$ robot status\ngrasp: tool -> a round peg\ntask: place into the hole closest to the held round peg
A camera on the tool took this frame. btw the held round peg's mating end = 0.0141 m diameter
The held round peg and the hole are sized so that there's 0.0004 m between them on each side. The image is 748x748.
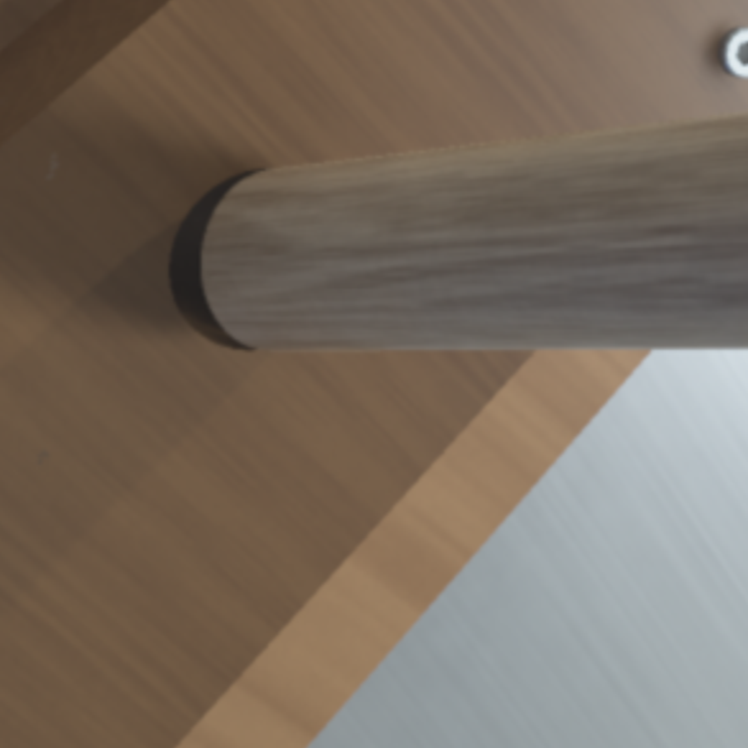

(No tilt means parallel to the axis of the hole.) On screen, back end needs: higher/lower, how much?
Lower, 11°

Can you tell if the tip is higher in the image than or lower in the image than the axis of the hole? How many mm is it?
Higher, 0.7 mm

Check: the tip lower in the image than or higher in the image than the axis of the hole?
Higher

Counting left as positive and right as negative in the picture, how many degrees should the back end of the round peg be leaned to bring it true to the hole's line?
23°

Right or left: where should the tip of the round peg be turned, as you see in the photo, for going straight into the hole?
right

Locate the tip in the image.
(278, 258)

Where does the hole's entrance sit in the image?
(263, 258)

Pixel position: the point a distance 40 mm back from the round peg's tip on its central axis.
(664, 233)

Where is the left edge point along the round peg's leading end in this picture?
(201, 268)

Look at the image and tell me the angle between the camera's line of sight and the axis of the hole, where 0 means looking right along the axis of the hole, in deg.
19 degrees

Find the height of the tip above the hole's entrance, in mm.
3.2 mm

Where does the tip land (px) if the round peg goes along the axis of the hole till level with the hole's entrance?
(269, 249)

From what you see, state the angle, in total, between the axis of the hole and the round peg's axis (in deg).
26 degrees
